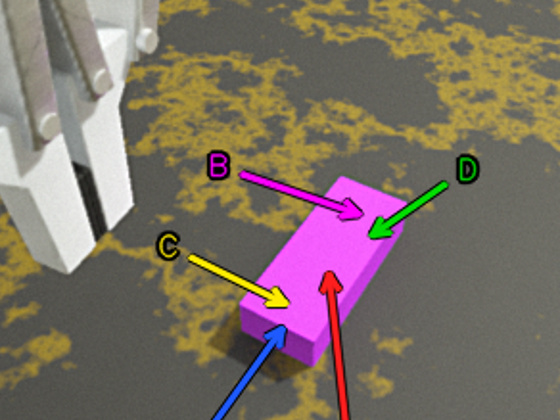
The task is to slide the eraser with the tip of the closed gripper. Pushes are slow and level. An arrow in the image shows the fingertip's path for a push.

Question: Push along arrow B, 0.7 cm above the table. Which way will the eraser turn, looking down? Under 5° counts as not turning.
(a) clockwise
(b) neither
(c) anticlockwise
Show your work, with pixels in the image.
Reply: The push goes from (242, 174) to (358, 214).
In the image, it goes mostly right.
The center of mass is at (328, 264).
The push's line passes above the center of mass.
Pushing right, above the center of mass, turns it clockwise.
Answer: a
